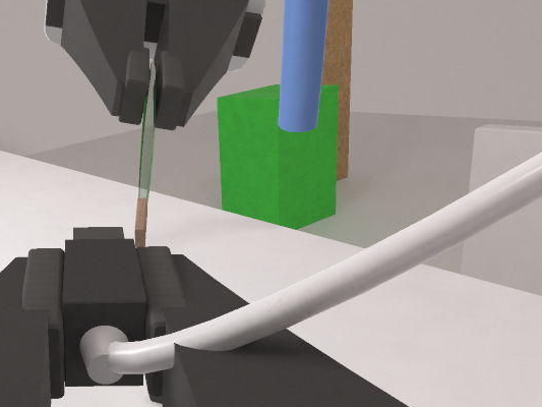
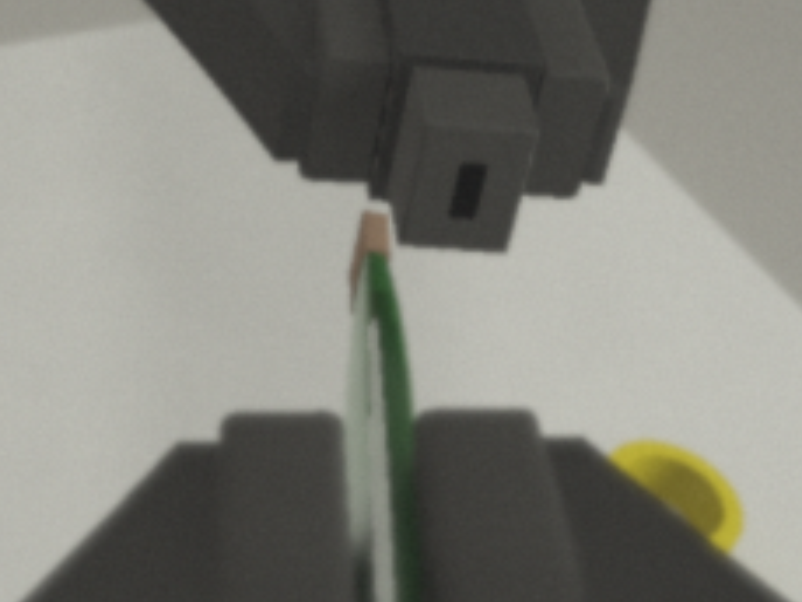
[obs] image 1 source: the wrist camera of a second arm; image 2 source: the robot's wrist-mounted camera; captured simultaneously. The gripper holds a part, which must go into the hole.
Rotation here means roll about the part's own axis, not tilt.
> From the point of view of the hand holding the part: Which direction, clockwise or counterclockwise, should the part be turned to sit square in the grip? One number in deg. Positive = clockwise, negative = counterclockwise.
-12
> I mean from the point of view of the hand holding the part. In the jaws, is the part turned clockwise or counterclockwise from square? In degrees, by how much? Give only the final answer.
clockwise, 12°
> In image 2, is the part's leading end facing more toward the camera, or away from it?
away
